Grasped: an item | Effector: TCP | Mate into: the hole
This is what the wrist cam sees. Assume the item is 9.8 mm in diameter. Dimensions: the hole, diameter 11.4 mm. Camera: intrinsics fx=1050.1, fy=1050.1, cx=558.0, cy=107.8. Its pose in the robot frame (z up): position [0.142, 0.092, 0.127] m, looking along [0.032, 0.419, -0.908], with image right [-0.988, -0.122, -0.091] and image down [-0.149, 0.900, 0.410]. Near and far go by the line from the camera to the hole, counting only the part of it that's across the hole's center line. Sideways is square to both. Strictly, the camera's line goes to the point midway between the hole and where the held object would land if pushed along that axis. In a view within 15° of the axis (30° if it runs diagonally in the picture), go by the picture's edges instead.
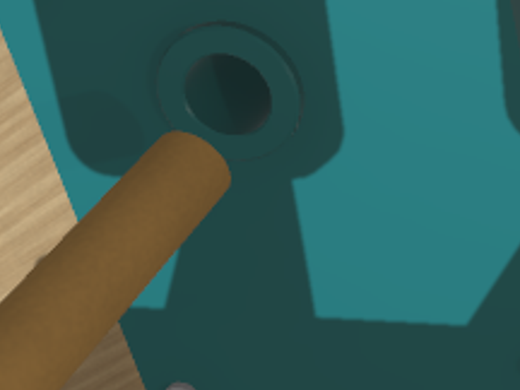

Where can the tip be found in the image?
[193, 164]
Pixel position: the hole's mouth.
[226, 96]
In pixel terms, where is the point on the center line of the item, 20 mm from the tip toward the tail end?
[86, 283]
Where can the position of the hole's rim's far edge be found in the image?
[201, 124]
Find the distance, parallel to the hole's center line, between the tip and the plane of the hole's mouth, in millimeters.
12.3 mm
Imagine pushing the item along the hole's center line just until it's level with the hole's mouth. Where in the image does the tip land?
[232, 120]
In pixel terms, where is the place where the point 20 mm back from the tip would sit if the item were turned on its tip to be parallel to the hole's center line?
[113, 255]
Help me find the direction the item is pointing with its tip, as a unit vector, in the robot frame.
[-0.18, -0.24, -0.96]
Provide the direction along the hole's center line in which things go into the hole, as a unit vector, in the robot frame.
[0.00, 0.00, -1.00]
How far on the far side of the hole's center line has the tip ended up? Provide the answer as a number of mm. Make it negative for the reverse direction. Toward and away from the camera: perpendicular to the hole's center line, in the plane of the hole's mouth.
2.3
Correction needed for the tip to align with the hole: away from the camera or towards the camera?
towards
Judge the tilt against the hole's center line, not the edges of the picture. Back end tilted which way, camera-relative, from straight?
Away from the camera.
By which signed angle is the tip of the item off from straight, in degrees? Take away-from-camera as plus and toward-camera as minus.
-17°
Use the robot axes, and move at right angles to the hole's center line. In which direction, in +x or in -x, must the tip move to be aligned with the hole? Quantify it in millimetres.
0.7 mm +x
